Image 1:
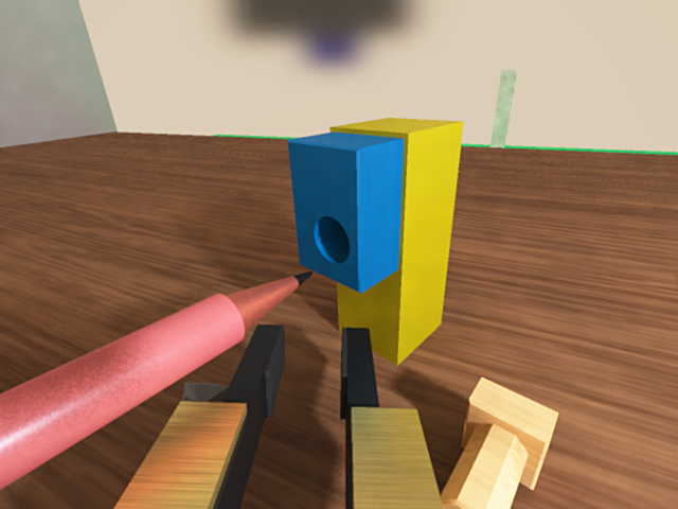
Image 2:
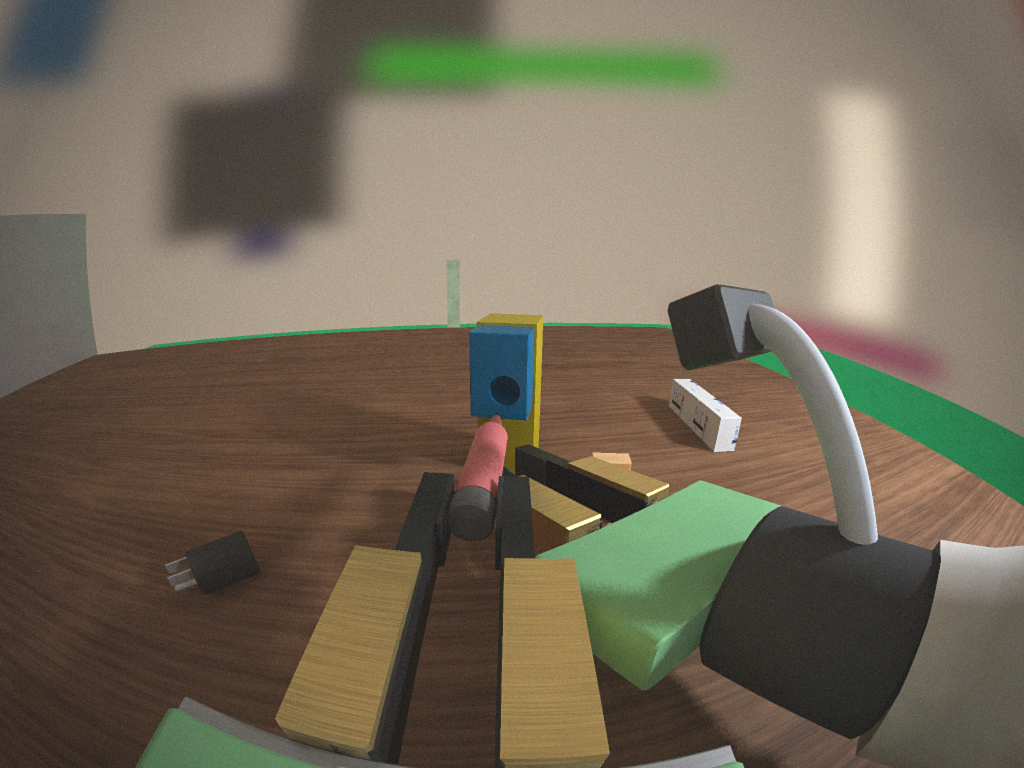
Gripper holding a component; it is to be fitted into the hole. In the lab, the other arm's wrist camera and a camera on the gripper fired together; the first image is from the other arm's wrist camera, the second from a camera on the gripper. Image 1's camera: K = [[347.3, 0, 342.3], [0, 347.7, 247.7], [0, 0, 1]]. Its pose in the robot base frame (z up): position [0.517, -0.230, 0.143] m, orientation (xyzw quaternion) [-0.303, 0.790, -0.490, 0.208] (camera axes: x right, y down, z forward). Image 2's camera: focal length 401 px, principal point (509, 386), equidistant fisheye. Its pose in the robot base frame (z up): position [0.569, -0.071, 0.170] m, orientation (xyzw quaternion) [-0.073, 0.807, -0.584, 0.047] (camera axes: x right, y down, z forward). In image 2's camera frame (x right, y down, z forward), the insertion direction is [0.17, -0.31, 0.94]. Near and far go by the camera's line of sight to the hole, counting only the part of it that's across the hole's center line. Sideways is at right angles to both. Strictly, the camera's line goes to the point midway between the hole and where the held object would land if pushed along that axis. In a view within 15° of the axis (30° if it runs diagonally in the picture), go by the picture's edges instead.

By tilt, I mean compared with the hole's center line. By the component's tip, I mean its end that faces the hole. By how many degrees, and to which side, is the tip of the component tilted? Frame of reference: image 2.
4° to the left
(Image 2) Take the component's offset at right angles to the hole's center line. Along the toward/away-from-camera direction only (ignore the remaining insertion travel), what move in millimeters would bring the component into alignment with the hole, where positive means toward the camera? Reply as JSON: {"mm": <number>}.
{"mm": 12.4}
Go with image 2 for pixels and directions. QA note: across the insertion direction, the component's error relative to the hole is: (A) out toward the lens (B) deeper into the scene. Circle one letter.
B
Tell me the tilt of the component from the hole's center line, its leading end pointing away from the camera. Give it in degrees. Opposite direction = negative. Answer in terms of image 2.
+7
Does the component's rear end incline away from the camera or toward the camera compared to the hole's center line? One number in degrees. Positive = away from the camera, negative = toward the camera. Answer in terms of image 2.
-7
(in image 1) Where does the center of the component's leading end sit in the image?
(311, 273)
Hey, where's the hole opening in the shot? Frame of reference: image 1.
(331, 240)
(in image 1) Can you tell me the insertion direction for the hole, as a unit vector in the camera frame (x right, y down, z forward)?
[0.68, -0.34, 0.65]
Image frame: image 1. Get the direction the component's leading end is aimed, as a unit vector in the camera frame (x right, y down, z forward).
[0.59, -0.30, 0.75]
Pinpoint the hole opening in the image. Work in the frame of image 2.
(504, 391)
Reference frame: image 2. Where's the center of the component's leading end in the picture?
(497, 413)
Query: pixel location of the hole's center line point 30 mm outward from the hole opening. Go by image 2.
(495, 406)
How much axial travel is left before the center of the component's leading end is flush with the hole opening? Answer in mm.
10.6 mm
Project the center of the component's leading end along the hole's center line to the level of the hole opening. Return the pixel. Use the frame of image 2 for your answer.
(500, 408)
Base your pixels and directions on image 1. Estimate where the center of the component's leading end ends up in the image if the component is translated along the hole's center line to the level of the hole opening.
(328, 264)
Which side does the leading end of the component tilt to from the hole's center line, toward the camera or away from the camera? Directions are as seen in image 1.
away
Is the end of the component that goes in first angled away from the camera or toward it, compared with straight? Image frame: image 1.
away
